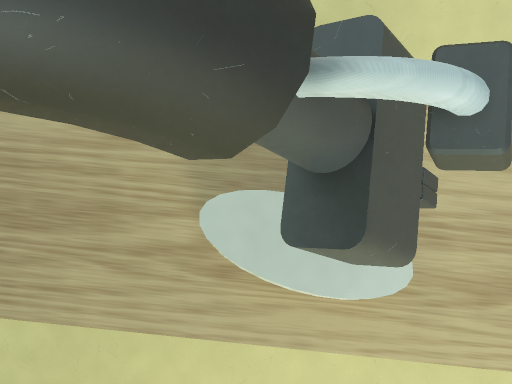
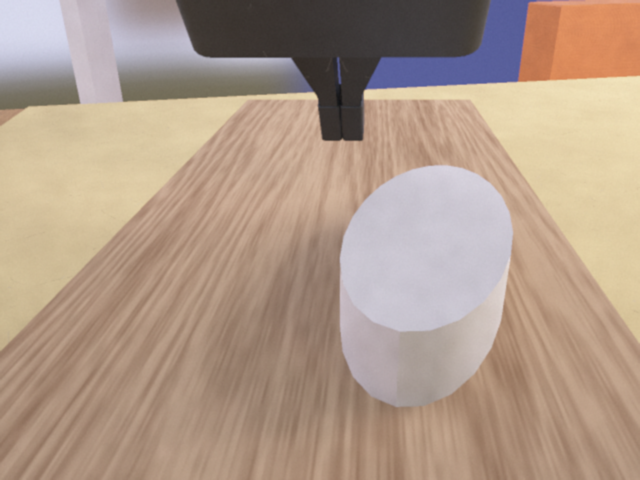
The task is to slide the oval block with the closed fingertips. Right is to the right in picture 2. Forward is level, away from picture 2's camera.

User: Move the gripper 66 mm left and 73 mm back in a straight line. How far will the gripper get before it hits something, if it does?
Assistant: All the way
